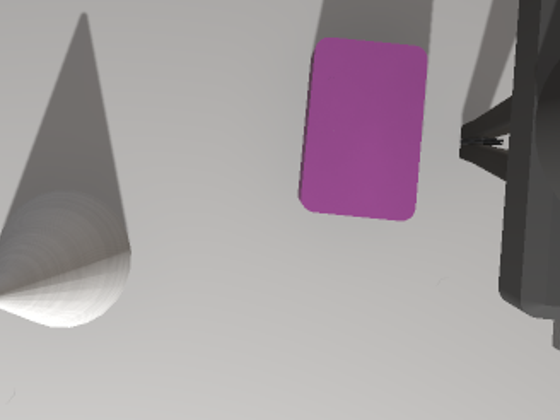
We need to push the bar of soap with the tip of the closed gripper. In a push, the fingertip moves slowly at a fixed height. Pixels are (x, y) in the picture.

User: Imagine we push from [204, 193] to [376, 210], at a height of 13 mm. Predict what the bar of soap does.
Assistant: It slides, and turns counterclockwise by about 40° (seen from above).
